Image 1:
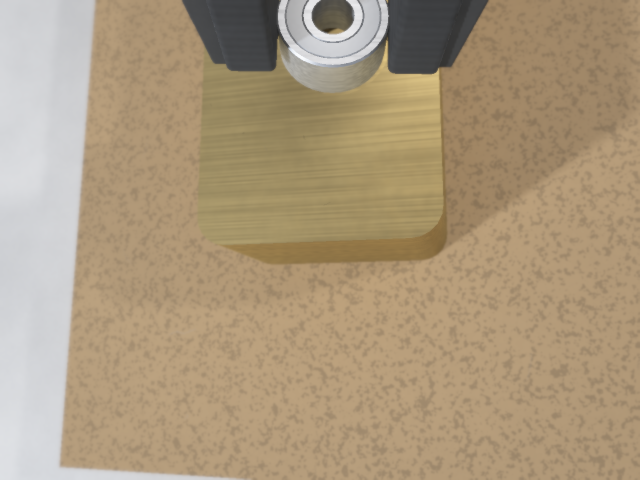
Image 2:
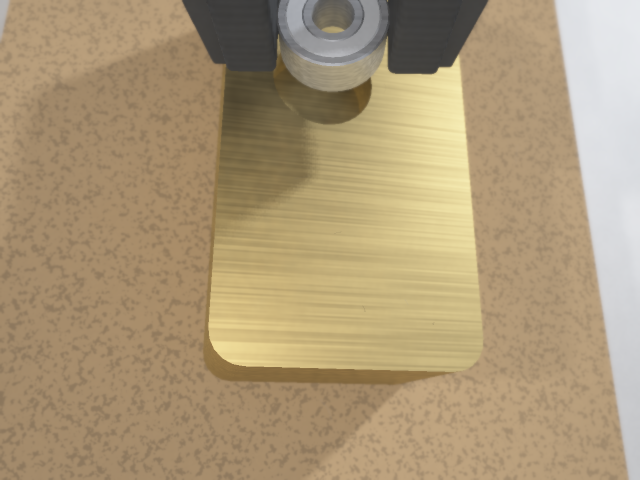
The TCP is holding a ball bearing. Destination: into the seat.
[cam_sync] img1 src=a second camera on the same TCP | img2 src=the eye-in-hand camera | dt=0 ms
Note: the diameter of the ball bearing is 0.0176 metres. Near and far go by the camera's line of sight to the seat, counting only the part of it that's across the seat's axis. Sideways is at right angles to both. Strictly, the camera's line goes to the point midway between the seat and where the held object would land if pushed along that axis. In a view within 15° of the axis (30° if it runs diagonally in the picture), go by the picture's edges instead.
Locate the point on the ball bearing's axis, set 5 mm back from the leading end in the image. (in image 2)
(332, 26)
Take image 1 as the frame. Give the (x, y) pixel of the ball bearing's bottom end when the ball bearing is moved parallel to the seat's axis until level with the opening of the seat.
(340, 62)
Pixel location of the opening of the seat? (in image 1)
(340, 48)
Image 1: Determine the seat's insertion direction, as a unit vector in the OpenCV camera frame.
[0.24, 0.17, 0.96]
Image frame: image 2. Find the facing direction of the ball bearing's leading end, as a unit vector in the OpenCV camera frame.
[0.01, 0.24, 0.97]
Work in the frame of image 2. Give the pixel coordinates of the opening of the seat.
(323, 79)
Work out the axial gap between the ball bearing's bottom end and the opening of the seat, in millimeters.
6.3
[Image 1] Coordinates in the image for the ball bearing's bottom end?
(332, 45)
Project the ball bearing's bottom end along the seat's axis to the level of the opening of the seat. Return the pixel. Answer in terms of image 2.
(324, 66)
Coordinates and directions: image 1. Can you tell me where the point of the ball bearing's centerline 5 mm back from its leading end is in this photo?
(332, 27)
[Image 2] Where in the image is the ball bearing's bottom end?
(332, 44)
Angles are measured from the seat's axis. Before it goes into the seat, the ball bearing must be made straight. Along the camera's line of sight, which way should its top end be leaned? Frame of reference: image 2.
Away from the camera
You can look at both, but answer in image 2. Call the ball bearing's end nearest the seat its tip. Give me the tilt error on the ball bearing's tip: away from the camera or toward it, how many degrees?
Away from the camera, 8°
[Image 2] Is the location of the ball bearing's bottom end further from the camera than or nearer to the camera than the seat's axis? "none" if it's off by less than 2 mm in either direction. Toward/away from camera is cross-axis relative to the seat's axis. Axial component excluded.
further
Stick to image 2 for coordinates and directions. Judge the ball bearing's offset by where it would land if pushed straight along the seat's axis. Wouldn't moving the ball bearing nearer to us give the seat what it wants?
Yes
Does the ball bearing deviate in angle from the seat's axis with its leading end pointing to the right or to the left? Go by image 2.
right
